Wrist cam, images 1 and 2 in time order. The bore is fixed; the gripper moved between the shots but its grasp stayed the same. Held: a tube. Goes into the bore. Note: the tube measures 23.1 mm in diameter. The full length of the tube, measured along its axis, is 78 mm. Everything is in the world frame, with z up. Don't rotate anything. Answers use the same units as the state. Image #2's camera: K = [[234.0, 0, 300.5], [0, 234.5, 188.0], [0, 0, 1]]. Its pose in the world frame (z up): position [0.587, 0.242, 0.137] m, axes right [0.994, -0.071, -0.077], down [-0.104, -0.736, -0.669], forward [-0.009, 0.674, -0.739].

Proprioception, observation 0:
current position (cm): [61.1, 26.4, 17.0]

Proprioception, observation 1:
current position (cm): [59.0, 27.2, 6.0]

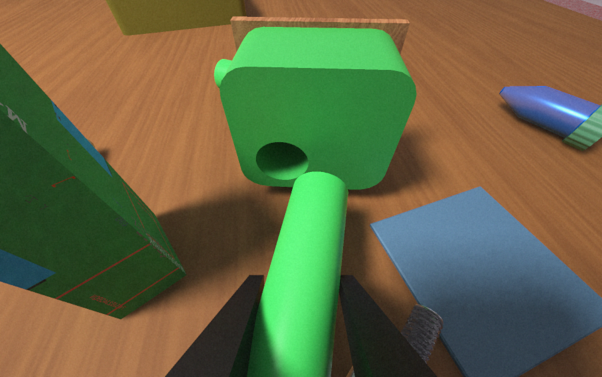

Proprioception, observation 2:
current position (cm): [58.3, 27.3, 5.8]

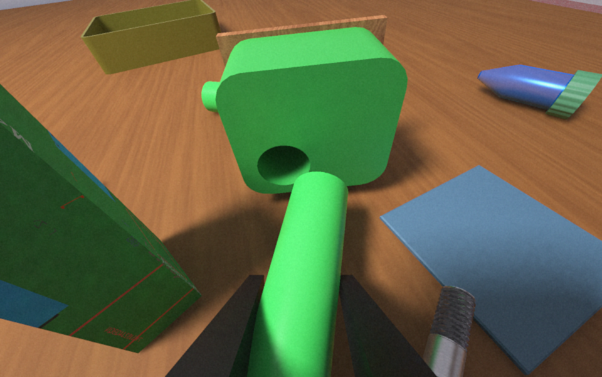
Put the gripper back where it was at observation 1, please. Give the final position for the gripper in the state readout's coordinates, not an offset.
[59.0, 27.2, 6.0]
